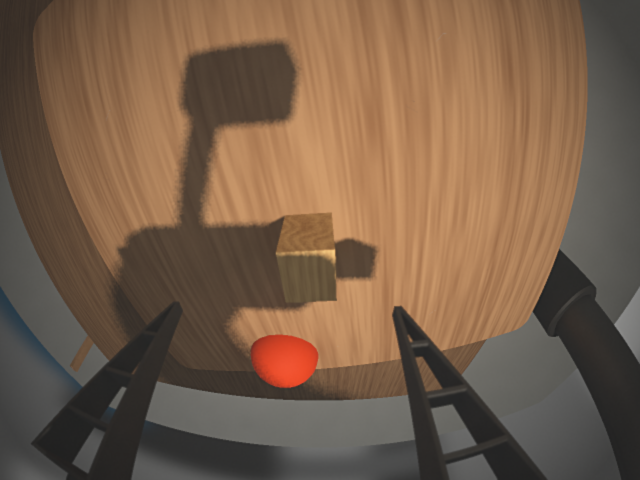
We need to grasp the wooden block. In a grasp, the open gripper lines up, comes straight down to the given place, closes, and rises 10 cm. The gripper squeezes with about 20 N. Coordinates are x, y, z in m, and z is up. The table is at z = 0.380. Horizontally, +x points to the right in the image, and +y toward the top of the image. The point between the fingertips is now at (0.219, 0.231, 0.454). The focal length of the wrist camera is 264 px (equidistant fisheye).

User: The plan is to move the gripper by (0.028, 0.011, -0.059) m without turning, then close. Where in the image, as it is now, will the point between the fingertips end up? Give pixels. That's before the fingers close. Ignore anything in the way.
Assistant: (340, 223)

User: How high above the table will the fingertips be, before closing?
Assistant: 0.015 m

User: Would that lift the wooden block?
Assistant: No.

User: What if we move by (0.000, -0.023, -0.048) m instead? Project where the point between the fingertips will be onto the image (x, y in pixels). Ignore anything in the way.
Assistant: (293, 279)

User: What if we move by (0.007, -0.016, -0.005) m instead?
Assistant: (299, 326)

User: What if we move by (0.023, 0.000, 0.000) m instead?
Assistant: (335, 312)

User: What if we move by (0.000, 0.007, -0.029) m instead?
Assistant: (287, 258)
